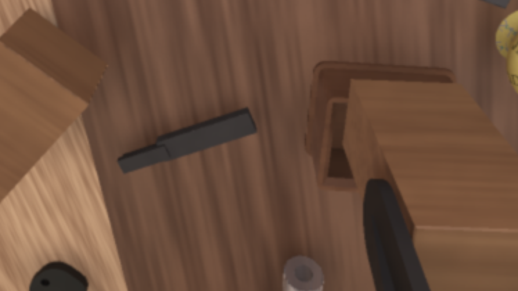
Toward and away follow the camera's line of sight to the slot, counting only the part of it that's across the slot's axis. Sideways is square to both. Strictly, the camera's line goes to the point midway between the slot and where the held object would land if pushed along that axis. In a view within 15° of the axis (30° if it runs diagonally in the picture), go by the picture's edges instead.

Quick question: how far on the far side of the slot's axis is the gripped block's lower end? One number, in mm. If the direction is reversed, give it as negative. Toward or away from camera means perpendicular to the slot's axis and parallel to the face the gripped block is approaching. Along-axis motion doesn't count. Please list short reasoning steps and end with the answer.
Tip at (400, 113), slot at (393, 149)
Gap along the axis ≈ 0.6 mm
Pushed straight in, it lands at (399, 112)
Its miss has a component of 32.5 px closer to the camera
Scale that way ≈ 2.52 px/mm
Offset = 32.5 / 2.52 = 12.9 mm
Final answer: -12.9
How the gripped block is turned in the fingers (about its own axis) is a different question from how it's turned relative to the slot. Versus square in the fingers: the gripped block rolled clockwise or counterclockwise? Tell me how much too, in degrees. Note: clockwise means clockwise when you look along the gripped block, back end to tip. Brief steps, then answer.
Across its tip, its midline runs from (346, 111) to (453, 115)
Square in the fingers, that would run from (346, 111) to (453, 115)
So it's rolled about 0°
Final answer: 0°
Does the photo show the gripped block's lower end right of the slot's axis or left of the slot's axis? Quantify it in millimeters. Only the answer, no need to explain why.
right, 7.1 mm
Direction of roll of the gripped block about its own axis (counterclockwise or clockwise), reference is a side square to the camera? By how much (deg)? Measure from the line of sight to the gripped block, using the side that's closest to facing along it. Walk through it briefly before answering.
Across its tip, its midline runs from (346, 111) to (453, 115)
Square to the camera, that would run from (351, 135) to (450, 90)
So it's rolled about 32° clockwise
Final answer: clockwise, 32°
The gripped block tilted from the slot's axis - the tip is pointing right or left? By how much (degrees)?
left, 1°
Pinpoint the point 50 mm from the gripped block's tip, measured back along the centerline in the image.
(474, 250)
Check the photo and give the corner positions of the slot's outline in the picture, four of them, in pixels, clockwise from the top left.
(338, 107), (461, 115), (445, 189), (328, 181)
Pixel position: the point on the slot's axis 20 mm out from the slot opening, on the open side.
(413, 196)
